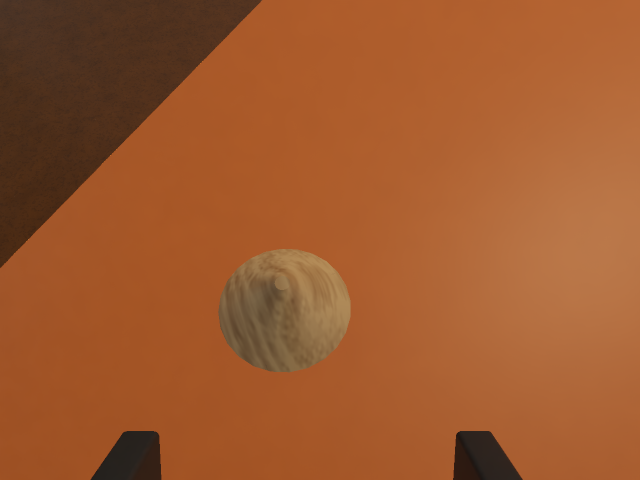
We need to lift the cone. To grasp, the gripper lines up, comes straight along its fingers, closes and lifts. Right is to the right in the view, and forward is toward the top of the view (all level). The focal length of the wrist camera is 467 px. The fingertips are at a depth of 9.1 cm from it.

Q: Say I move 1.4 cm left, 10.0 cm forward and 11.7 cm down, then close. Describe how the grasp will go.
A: It slips out of the fingers as they lift.

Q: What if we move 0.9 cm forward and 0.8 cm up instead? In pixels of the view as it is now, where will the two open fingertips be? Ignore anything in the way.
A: (157, 409) and (458, 409)

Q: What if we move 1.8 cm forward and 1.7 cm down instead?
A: (192, 393) and (424, 393)

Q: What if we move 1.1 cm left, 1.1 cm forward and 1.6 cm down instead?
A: (139, 423) and (381, 423)

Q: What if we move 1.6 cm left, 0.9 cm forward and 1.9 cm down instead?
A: (124, 431) and (362, 431)

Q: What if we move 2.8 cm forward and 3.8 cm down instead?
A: (212, 372) and (405, 373)
